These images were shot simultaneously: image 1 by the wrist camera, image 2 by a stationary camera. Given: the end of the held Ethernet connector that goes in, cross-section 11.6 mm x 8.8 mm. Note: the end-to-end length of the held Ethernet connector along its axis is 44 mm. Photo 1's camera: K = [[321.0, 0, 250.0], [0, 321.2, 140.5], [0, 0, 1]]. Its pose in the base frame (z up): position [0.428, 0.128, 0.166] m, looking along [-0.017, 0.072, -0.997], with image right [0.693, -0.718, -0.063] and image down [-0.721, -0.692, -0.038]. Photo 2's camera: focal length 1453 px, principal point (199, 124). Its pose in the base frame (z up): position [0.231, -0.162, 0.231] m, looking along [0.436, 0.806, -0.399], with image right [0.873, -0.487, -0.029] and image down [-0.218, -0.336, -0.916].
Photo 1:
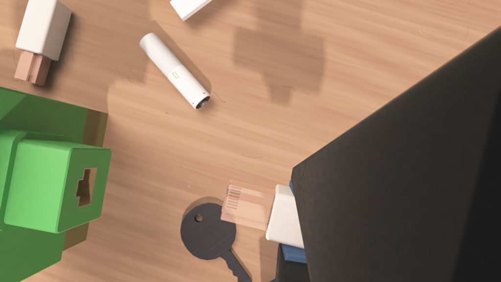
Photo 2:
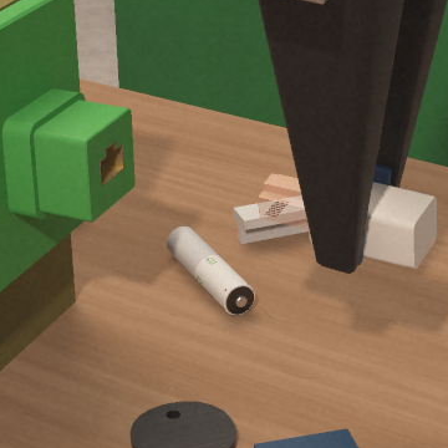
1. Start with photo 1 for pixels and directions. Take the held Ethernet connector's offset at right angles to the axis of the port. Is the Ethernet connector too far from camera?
Yes
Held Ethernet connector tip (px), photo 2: (268, 195)

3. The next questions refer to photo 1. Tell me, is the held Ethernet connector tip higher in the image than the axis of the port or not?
Yes

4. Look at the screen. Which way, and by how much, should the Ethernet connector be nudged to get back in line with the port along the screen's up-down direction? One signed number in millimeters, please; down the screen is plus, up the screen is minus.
+3.9 mm
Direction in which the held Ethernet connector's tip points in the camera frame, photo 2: [-0.86, -0.19, 0.47]

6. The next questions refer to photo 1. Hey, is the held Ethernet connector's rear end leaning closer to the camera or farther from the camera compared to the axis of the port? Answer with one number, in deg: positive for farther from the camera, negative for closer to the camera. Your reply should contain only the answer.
1.2

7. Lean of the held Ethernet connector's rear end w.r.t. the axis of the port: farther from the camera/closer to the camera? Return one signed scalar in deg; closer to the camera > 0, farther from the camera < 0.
-1.2

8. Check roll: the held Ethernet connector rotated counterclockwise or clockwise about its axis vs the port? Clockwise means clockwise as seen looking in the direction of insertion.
Counterclockwise

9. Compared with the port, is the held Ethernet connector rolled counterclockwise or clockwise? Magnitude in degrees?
8.1 degrees counterclockwise
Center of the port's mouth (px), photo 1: (87, 186)
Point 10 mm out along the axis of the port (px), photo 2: (144, 171)
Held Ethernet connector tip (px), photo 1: (225, 198)
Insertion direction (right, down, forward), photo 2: [-0.90, -0.15, 0.42]
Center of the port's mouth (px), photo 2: (111, 164)
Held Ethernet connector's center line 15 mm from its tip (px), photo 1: (271, 210)
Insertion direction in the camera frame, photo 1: [-0.98, -0.16, 0.07]
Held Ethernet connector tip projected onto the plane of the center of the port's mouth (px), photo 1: (93, 175)
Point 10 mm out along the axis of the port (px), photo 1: (117, 192)

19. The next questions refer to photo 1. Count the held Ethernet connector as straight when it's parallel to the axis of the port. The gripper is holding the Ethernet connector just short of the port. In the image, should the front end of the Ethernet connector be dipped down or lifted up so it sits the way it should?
down

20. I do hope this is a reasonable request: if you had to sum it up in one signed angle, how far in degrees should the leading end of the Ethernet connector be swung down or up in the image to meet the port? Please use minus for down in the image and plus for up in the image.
-3.8°
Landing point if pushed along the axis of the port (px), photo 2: (118, 167)
